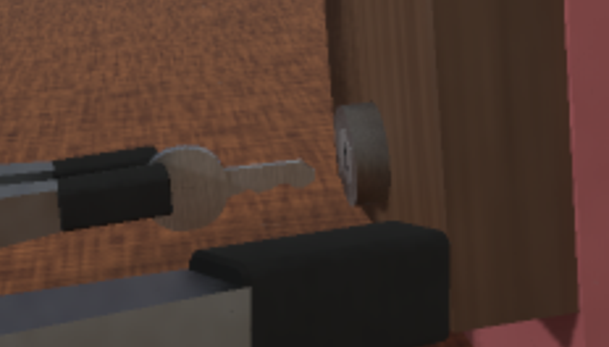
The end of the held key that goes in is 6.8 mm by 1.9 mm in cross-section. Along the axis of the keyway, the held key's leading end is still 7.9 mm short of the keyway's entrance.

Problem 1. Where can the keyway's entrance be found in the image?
(345, 156)

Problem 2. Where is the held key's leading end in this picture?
(314, 173)

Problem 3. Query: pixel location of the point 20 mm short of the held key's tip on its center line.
(226, 183)

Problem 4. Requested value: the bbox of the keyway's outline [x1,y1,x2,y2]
[343, 139, 347, 172]

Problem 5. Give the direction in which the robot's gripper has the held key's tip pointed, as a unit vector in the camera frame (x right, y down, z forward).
[0.99, -0.09, 0.13]

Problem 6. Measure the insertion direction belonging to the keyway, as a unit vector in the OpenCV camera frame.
[0.97, -0.11, 0.20]

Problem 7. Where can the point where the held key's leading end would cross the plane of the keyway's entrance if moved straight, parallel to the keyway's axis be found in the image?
(348, 168)

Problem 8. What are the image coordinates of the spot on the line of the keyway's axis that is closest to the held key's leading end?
(312, 160)

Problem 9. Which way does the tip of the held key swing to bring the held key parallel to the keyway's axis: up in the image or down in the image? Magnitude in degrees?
2° up

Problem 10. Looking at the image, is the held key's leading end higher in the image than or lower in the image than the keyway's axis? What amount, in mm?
3.0 mm lower

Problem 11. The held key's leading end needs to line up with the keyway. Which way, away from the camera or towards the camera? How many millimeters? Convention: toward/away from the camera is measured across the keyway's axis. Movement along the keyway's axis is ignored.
Hard to tell from this view: probably between 5.0 mm towards and 9.0 mm away. I'd look again from closer, or from another side.

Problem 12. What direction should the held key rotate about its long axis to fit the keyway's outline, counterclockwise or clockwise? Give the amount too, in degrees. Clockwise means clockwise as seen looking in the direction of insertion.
Hard to tell from this view: somewhere between 32° clockwise and 9° counterclockwise. I'd look again from closer, or from another side.
